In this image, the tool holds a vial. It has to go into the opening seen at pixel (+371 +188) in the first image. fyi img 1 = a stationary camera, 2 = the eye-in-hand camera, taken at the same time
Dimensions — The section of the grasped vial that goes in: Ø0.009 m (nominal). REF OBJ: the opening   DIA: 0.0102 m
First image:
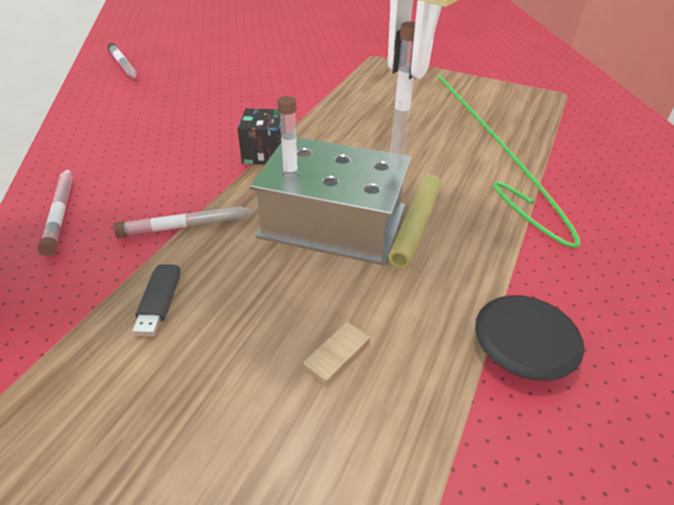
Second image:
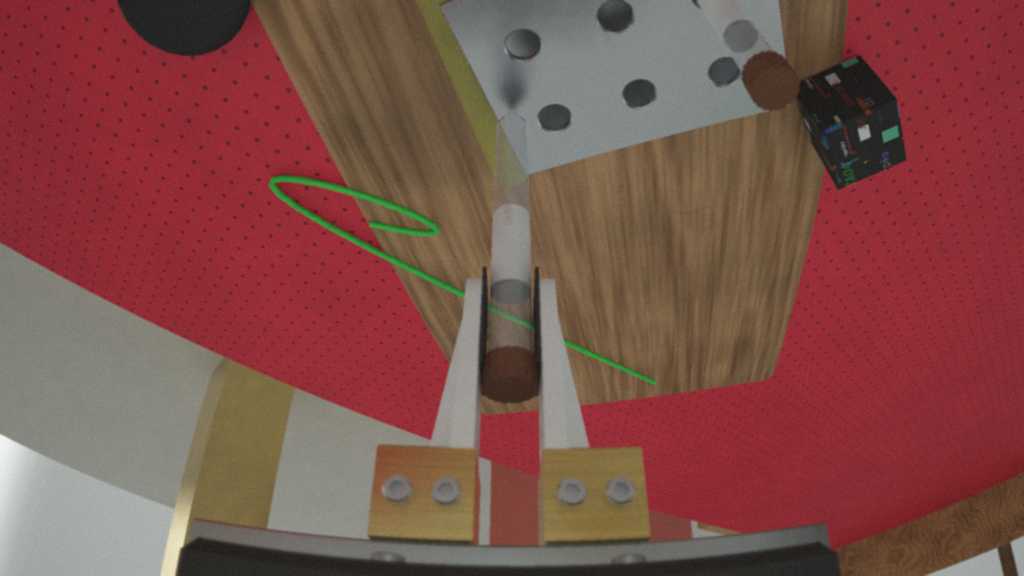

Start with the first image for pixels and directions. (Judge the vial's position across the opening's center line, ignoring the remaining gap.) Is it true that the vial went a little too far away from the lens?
Yes
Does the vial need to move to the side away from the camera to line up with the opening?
No
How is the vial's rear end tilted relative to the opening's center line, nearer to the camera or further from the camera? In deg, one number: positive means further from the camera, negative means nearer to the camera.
0.0
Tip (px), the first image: (395, 172)
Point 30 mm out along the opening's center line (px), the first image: (374, 148)
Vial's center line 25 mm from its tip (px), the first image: (398, 139)
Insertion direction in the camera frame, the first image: [-0.01, 0.74, 0.67]
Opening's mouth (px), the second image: (523, 45)
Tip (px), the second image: (512, 112)
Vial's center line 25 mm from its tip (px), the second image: (511, 162)
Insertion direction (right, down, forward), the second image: [0.01, -0.78, 0.63]
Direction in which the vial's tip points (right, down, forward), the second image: [0.01, -0.78, 0.63]
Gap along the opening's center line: 2.0 mm
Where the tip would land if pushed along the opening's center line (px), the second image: (512, 108)
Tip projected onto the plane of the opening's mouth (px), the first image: (394, 175)
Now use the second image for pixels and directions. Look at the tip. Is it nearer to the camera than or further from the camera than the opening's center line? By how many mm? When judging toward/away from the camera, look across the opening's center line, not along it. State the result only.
22.0 mm further
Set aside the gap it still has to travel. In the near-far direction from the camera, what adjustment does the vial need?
Move it nearer the camera.
